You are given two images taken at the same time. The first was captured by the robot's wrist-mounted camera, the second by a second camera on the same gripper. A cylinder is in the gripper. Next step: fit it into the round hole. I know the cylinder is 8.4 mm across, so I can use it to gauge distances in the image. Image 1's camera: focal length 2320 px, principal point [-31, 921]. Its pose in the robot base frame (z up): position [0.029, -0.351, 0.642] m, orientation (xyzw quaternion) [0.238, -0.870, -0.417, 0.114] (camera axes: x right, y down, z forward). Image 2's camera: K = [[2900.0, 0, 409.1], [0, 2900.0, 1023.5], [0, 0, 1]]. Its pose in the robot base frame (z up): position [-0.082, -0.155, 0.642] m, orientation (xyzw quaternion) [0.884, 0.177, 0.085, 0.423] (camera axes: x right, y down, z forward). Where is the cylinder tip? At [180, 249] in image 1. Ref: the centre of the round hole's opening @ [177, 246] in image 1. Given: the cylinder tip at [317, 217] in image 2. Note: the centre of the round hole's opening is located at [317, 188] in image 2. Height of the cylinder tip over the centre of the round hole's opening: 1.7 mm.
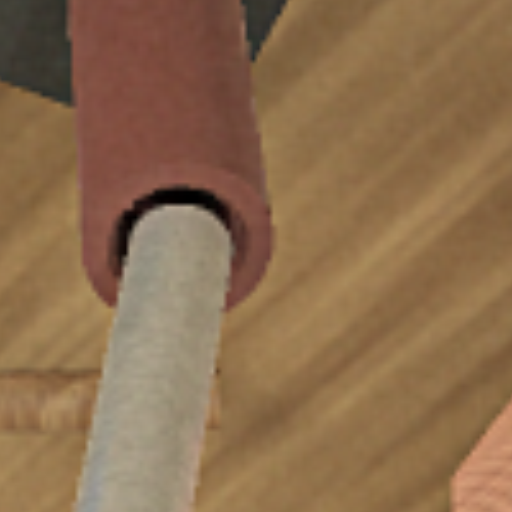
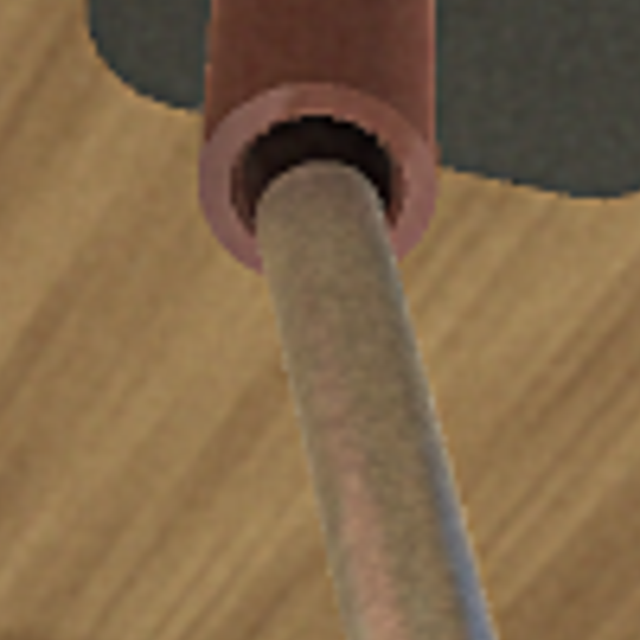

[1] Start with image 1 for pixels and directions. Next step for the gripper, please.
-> Swing the cylinder's rear end 9 degrees right, pivoting on its tip. Move the cylinder 1.0 mm away from the camera. Then push it straight in.
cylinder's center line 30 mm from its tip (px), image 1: [136, 488]
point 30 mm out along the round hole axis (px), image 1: [200, 489]
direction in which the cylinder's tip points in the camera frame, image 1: [0.16, -0.76, 0.62]
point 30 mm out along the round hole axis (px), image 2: [307, 491]
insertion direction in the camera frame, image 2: [0.00, -0.78, 0.63]
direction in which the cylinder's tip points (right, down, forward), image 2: [-0.16, -0.76, 0.63]
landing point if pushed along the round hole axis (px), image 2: [318, 201]
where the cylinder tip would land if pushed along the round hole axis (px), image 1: [179, 236]
